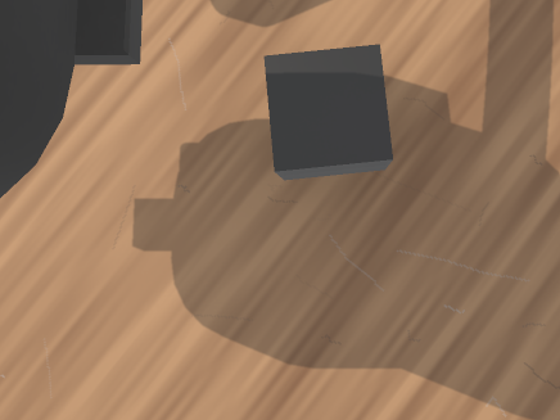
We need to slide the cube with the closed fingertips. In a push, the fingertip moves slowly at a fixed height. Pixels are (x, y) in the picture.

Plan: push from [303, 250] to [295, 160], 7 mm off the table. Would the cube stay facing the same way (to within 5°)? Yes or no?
No
